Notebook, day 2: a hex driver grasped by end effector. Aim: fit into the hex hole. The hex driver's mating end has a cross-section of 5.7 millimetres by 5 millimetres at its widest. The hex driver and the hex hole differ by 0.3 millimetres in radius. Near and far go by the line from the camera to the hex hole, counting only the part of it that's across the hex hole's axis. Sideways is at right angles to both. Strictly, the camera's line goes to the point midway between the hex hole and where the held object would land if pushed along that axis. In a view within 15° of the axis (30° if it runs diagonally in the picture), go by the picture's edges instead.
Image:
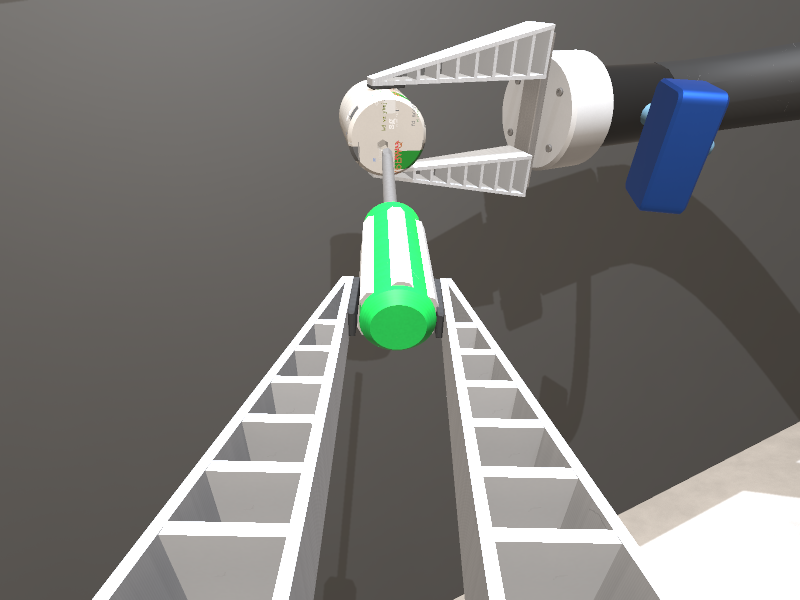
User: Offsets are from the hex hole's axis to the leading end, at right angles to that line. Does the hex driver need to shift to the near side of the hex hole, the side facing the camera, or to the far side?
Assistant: near
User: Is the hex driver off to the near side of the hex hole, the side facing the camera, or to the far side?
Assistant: far
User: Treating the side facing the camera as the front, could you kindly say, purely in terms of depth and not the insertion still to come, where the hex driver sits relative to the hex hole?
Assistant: Behind it
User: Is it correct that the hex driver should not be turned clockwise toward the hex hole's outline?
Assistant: Yes
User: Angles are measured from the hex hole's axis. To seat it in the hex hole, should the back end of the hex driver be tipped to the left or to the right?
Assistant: right
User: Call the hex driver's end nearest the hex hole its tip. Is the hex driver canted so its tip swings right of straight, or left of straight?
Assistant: Right
